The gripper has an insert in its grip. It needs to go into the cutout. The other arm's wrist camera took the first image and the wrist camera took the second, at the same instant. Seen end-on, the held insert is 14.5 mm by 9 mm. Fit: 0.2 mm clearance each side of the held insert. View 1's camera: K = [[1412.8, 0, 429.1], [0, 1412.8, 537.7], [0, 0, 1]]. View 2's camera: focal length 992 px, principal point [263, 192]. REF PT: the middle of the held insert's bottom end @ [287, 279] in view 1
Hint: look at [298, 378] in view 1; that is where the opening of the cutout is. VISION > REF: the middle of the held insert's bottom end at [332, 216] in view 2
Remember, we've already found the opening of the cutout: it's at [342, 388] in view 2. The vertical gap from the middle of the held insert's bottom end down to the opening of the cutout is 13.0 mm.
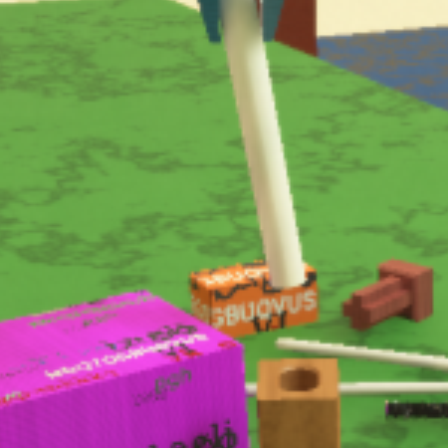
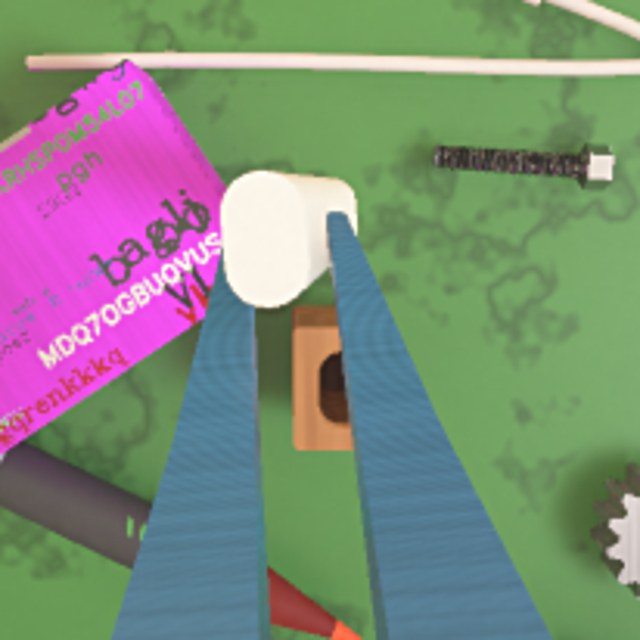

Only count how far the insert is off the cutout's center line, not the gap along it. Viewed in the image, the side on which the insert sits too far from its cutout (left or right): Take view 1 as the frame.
Left
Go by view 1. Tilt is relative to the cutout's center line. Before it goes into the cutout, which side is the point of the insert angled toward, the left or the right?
It's angled toward the right.
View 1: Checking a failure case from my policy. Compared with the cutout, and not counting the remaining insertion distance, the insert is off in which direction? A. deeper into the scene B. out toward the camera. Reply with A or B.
A
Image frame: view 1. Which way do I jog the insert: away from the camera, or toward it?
toward
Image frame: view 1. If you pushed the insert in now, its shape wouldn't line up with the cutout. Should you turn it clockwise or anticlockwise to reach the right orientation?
Turn it clockwise.
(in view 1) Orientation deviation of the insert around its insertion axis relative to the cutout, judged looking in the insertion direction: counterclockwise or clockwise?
counterclockwise
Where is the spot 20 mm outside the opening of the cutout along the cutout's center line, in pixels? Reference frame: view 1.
[295, 299]
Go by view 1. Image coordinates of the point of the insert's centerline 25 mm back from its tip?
[270, 184]
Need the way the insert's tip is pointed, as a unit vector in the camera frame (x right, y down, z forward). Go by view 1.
[0.13, 0.86, 0.49]
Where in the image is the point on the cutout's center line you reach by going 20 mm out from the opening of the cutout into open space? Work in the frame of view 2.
[348, 412]
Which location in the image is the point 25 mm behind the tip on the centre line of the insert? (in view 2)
[319, 220]
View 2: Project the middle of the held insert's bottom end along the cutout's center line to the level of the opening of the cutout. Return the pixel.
[329, 214]
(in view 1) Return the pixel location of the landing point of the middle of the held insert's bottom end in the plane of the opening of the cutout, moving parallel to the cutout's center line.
[289, 326]
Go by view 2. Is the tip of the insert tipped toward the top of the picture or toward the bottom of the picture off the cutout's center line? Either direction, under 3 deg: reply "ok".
ok
